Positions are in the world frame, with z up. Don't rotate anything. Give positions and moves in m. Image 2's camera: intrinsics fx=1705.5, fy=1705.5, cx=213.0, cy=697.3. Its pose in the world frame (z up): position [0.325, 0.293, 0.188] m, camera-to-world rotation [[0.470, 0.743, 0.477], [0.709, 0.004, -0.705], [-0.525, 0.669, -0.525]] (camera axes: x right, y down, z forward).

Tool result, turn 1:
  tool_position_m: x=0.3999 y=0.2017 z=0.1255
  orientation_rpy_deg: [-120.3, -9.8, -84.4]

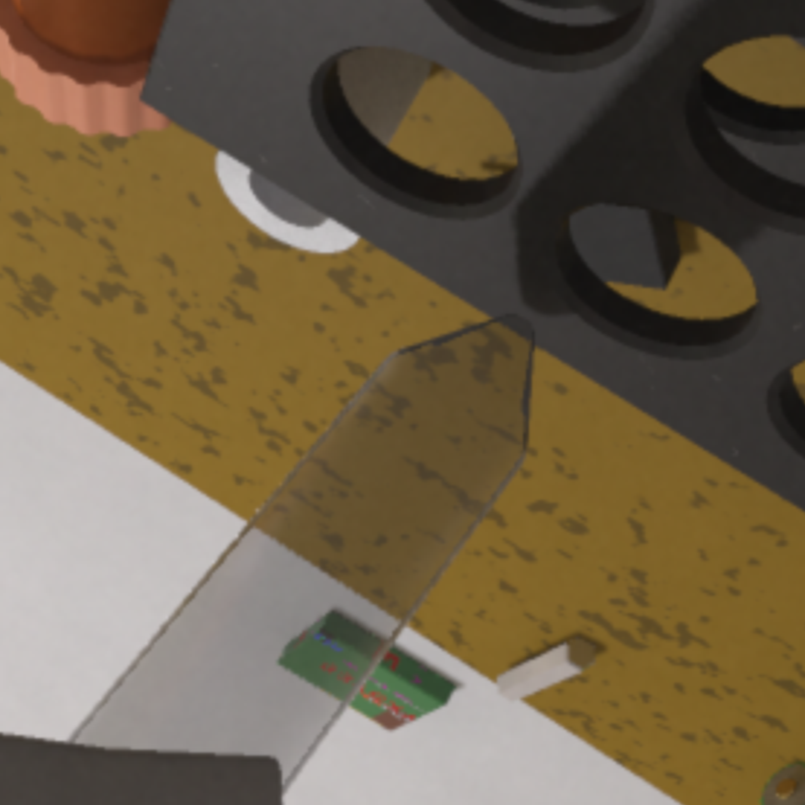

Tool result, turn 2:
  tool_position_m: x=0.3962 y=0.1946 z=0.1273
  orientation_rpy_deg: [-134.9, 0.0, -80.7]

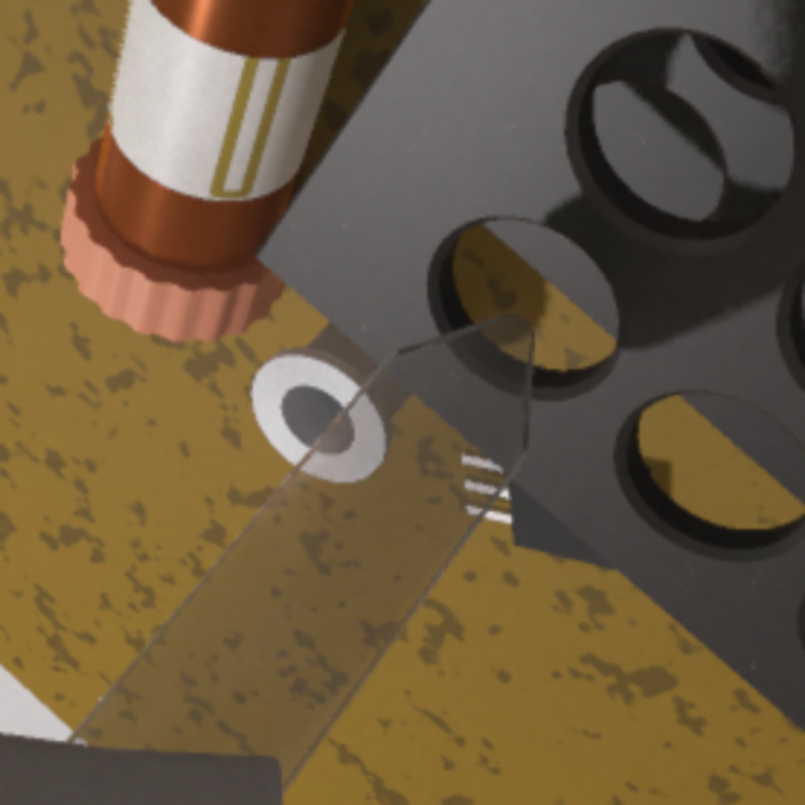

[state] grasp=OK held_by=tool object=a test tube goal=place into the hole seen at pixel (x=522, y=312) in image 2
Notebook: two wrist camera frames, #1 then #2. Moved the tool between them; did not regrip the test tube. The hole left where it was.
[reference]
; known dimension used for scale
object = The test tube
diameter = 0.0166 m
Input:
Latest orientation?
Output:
[-134.9, 0.0, -80.7]
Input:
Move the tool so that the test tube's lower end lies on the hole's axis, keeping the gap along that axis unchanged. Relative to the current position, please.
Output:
x=-0.0008 y=-0.0001 z=0.0000
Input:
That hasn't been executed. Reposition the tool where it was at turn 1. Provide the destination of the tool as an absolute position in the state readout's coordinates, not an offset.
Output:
x=0.3999 y=0.2017 z=0.1255
